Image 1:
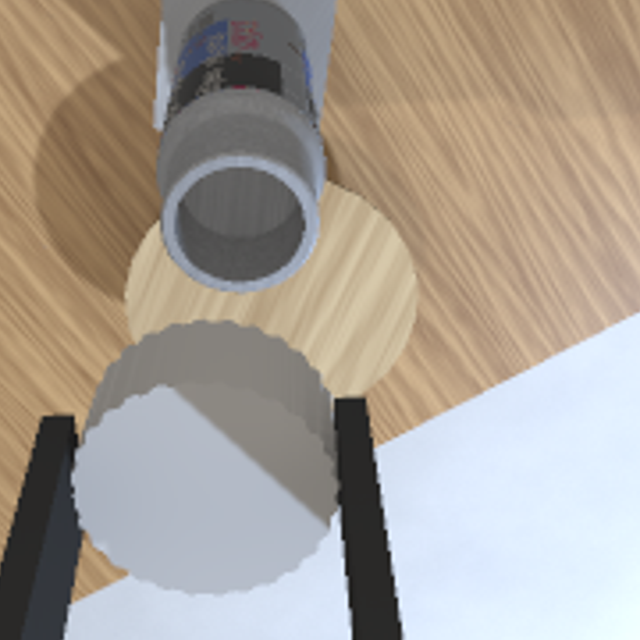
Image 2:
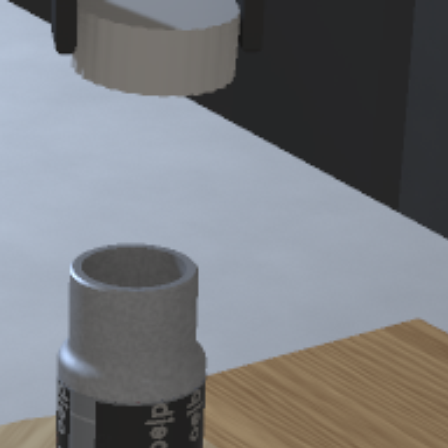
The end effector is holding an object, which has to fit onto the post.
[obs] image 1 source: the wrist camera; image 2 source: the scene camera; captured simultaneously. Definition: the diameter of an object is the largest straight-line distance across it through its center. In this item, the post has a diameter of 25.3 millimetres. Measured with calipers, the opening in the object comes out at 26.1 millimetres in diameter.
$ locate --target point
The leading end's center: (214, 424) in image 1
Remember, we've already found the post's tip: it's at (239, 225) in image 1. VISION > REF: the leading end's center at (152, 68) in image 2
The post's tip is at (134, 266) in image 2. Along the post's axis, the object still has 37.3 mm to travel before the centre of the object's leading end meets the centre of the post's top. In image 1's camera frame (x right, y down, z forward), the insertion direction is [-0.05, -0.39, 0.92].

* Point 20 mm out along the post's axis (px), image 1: (238, 293)
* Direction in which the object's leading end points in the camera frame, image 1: [0.00, -0.37, 0.93]
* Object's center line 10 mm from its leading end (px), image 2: (156, 17)
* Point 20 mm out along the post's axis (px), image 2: (136, 169)
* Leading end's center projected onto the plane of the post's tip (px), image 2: (147, 250)
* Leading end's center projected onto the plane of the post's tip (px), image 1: (222, 273)
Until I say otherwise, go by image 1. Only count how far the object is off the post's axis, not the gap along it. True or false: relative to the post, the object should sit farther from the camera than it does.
False
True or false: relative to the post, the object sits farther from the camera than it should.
True
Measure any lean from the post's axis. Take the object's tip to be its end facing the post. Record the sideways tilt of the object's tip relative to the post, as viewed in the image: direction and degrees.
Right, 3.1°
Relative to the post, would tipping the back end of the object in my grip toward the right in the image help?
Yes
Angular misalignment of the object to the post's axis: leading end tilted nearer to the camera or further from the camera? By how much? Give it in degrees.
Further, 1.1 degrees
